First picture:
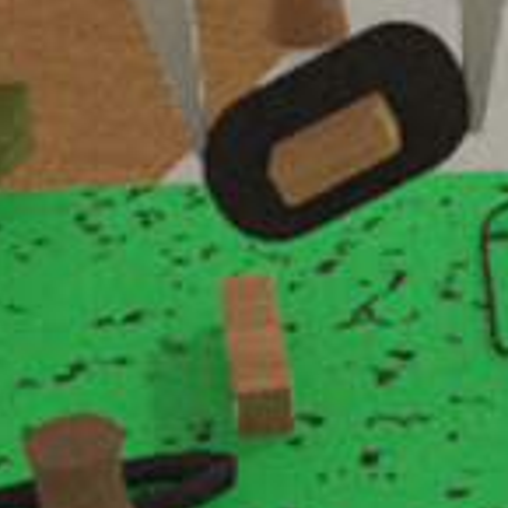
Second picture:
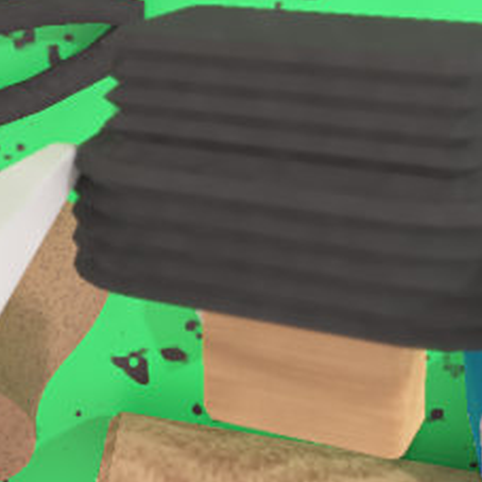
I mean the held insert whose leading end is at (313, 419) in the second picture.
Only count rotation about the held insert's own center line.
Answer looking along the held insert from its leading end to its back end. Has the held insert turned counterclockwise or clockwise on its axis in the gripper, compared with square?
counterclockwise
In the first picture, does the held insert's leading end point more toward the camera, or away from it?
toward
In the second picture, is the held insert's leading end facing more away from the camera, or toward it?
away
